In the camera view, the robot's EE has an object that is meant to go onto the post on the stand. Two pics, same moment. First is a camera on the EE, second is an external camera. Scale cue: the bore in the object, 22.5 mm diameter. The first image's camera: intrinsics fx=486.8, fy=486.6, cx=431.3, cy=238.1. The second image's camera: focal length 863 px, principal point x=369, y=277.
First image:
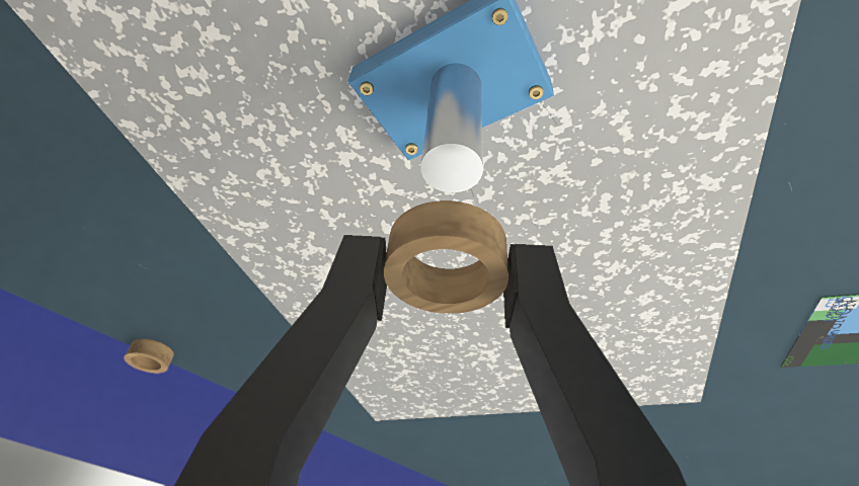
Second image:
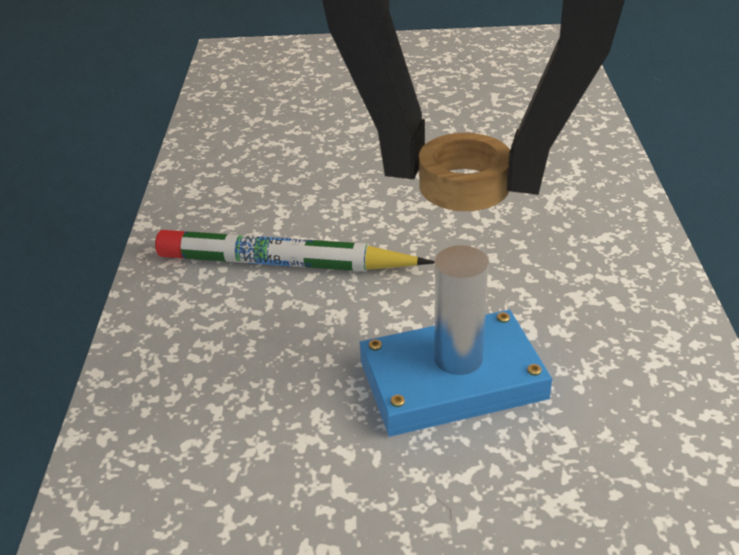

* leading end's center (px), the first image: x=447, y=242
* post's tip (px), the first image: x=451, y=169
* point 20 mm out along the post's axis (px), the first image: x=449, y=213
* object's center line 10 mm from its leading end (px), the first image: x=446, y=271
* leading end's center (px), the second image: x=464, y=186
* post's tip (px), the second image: x=461, y=261
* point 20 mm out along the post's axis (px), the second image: x=463, y=217
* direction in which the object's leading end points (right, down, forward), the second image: [0.04, 0.78, 0.63]
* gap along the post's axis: 32.6 mm
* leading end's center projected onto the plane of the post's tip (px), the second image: x=461, y=259
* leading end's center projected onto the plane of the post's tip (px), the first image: x=451, y=166

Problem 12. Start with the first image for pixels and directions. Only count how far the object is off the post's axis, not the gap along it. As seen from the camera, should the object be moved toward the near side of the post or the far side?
far

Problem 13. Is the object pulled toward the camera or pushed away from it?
pulled
